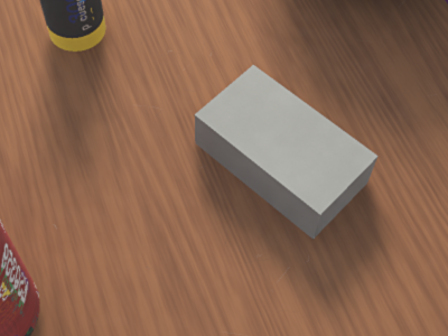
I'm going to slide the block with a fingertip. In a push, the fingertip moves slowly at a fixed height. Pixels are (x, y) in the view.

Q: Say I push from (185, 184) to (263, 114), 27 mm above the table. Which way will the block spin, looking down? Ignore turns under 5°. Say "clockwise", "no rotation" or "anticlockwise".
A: clockwise
